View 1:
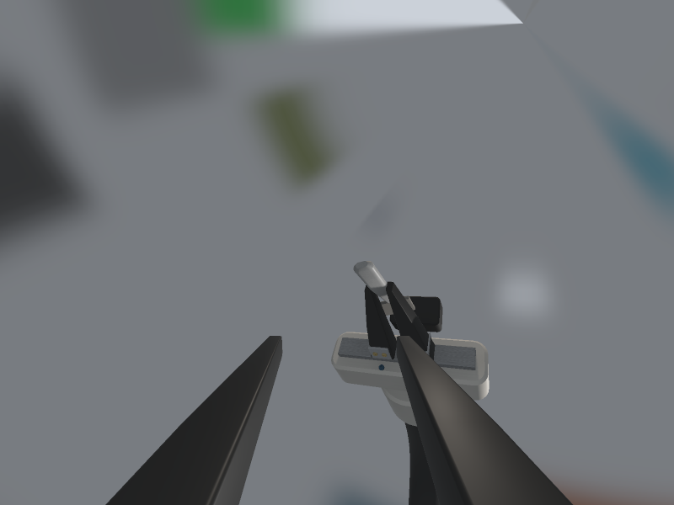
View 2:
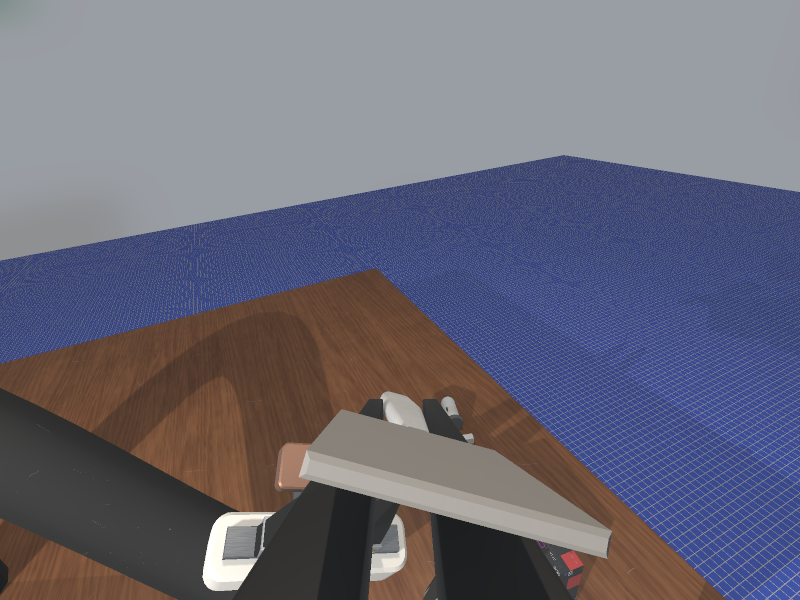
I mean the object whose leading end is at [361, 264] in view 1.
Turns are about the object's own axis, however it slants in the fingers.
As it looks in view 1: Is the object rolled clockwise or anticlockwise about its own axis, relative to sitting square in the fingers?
anticlockwise
